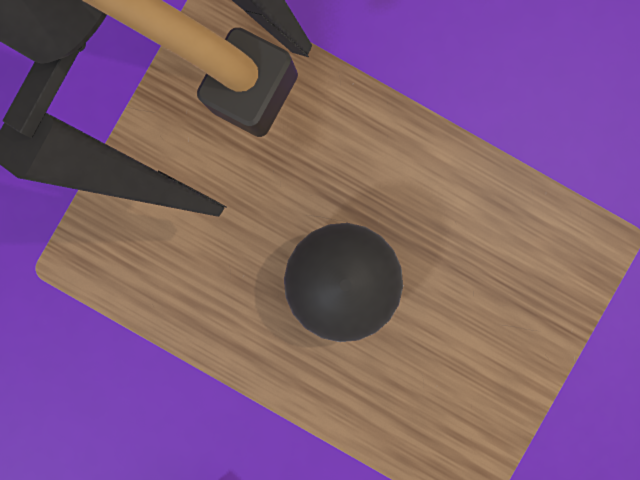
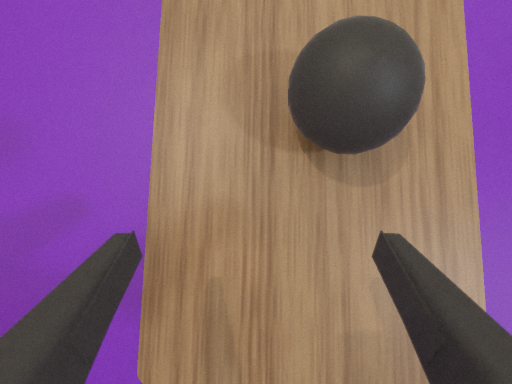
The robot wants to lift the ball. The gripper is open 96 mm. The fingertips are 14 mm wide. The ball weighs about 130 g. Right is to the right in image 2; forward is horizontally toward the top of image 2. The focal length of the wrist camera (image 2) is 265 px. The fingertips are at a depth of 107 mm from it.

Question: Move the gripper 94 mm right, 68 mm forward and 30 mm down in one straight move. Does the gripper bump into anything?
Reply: Yes.

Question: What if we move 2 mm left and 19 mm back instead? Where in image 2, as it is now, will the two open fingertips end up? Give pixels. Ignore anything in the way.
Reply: (131, 291) and (372, 291)

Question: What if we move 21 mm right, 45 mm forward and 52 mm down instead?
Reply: (212, 162) and (367, 162)

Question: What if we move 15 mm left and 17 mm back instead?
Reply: (98, 287) and (339, 288)
